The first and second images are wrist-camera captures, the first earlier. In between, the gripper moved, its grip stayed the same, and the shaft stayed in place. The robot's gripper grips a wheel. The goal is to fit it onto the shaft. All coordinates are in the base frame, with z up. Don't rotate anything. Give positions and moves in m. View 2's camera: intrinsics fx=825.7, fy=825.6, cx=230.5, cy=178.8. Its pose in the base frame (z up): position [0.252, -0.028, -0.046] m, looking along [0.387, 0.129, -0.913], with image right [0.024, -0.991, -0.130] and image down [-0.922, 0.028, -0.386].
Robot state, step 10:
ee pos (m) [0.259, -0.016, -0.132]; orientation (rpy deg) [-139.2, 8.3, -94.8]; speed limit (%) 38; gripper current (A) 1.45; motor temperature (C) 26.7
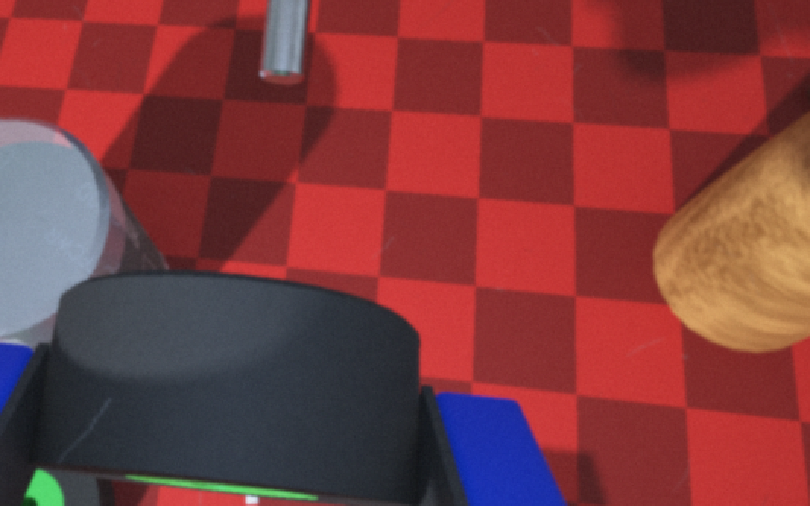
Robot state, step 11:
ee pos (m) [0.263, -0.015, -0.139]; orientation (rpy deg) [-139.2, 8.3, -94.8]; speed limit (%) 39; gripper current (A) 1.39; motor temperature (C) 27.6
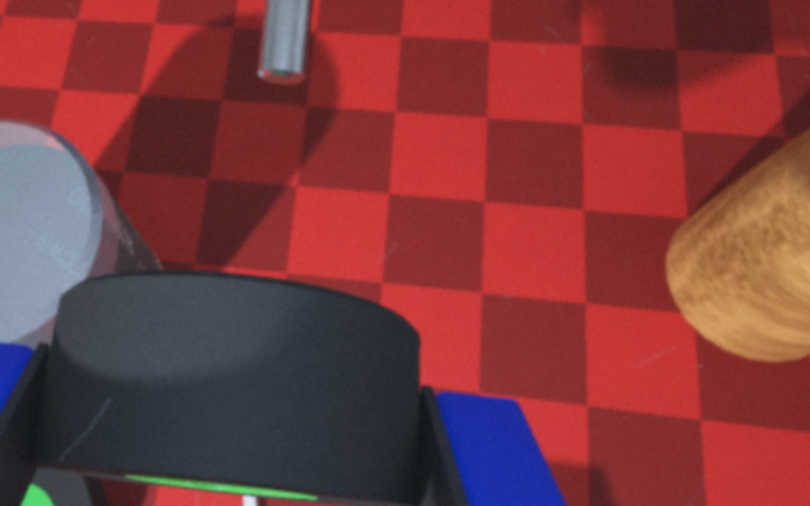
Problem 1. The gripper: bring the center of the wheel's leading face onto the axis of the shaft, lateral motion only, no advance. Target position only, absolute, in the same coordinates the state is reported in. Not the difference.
[0.264, -0.017, -0.142]

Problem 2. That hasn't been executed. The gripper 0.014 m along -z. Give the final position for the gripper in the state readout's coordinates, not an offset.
[0.263, -0.015, -0.153]
